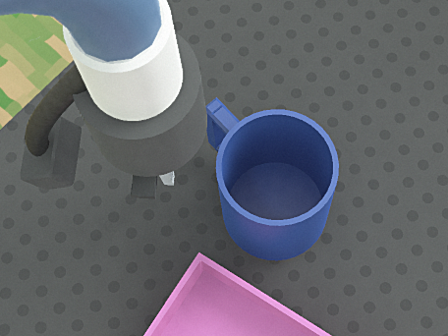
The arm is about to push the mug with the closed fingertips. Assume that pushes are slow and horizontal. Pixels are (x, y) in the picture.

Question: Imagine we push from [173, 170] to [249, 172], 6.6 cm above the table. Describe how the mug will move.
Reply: It slides along with almost no turn.
